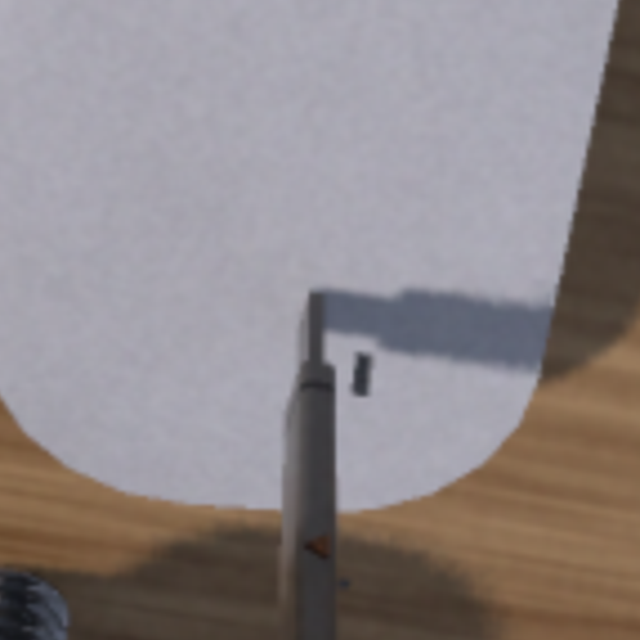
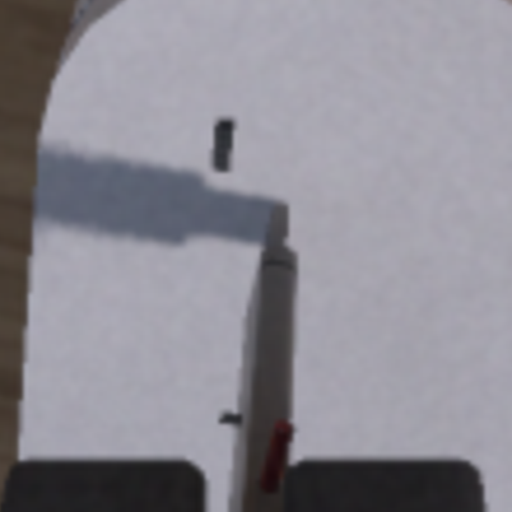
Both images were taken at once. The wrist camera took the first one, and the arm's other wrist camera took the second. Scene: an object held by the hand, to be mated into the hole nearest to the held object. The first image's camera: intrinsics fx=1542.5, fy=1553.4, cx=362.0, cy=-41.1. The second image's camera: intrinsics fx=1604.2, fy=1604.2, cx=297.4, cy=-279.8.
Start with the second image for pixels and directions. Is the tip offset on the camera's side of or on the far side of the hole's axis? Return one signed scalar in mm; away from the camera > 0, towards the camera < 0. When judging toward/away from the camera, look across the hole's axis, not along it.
6
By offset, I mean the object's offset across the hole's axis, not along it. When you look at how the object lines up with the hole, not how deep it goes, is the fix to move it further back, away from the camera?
No
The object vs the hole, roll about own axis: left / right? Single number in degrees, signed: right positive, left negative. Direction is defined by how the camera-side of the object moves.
8
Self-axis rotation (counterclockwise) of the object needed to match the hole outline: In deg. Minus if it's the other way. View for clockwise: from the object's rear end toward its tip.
8
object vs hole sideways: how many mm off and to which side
4 mm, right
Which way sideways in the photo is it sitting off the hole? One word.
right
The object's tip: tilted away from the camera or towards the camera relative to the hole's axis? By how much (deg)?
3° away
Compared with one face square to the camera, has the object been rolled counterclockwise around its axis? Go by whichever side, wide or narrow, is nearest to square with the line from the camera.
No
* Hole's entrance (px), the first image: [362, 374]
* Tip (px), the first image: [310, 310]
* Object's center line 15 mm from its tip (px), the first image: [308, 493]
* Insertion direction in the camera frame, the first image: [-0.01, -0.48, 0.88]
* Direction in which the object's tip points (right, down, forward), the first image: [-0.02, -0.53, 0.85]
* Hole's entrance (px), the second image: [222, 145]
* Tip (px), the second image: [275, 225]
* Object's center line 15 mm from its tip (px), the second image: [266, 361]
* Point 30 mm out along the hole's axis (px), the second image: [192, 470]
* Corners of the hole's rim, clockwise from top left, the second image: [215, 118], [234, 119], [229, 172], [210, 170]
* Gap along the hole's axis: 0 mm
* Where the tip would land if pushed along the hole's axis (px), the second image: [275, 223]
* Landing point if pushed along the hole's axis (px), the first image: [310, 308]
